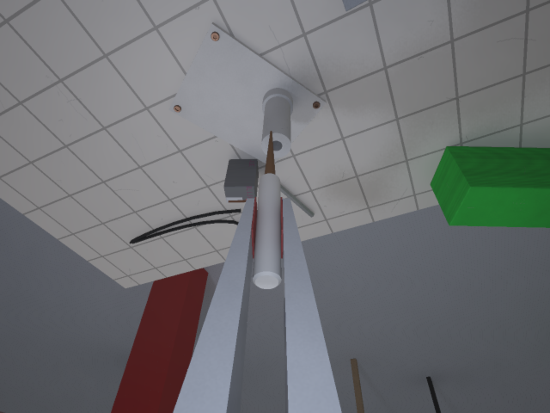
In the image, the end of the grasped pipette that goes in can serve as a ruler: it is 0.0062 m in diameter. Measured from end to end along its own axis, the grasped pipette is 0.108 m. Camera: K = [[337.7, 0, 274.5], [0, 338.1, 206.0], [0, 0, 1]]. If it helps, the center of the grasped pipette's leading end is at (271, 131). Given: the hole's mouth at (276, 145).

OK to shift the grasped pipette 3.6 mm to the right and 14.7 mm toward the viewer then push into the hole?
Not yet. That move goes the wrong way. Tilt the grasped pipette's tail end 2.3° away from the viewer, pivoting on its tip. Move the grasped pipette 3.6 mm to the right and 14.7 mm away from the viewer. Then slide it straight in.
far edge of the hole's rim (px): (275, 150)
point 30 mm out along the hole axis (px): (275, 175)
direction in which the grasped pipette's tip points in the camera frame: [0.01, -0.67, 0.74]
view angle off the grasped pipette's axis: 29.8°
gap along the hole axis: 6.9 mm
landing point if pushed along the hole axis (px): (271, 125)
